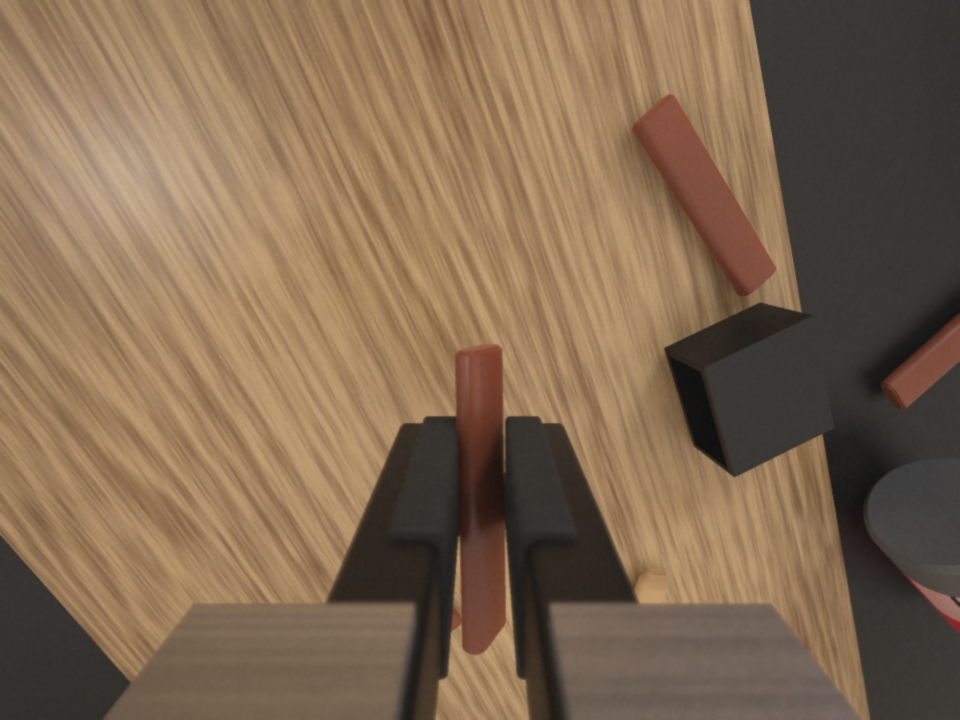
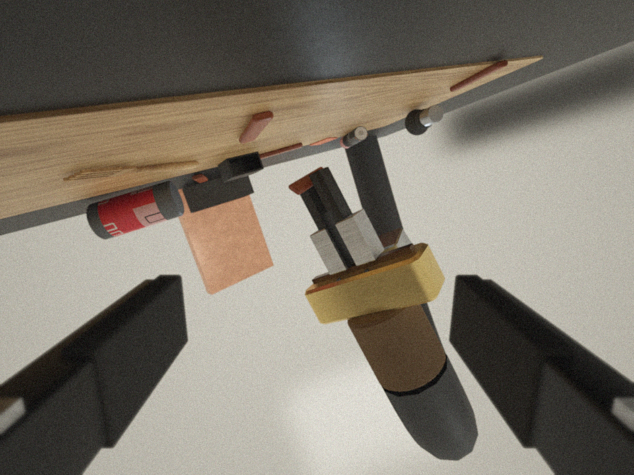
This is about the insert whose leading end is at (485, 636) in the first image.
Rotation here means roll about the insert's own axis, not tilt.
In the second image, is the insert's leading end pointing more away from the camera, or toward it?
Toward

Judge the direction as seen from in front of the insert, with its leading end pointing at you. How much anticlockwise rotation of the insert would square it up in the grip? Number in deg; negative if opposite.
-29

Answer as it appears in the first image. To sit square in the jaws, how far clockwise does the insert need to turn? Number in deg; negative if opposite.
-29

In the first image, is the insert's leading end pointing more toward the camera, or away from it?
Away

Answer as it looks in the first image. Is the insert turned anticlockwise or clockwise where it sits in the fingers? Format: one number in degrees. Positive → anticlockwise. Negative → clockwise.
-29

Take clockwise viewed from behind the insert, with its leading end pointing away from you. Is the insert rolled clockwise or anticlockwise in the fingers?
Clockwise
